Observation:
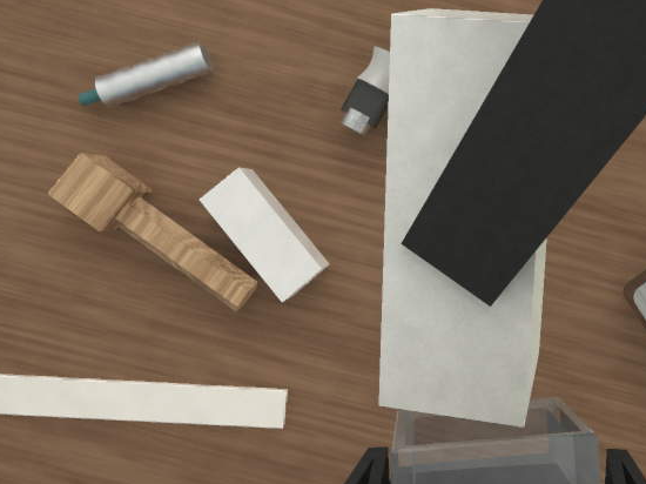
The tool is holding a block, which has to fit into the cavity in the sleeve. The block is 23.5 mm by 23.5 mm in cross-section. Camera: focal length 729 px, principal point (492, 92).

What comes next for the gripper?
Tilt the block's tail end 5 degrees left and 22 degrees to the far side, pivoting on its tip. Roll it 15 degrees counterclockwise, as seen from its tail end. Move the block 3.4 mm right and 5.4 mm to the far side. Then slide it straight in.
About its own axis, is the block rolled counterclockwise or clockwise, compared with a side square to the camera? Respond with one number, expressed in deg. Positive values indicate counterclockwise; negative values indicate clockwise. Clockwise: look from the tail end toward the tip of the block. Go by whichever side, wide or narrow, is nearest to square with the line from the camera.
-10
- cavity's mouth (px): (486, 419)
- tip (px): (464, 378)
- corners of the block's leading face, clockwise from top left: (417, 337), (538, 353), (524, 428), (378, 406)
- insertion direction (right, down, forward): [0.06, 0.97, -0.22]
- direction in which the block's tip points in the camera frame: [-0.05, 0.99, 0.15]
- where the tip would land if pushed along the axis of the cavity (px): (467, 427)
